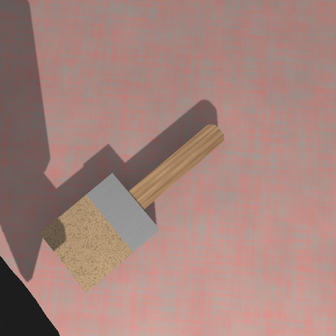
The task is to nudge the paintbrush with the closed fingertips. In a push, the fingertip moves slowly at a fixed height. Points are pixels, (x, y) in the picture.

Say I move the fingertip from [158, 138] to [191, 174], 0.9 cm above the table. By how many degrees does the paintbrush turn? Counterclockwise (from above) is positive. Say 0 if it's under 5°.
-18
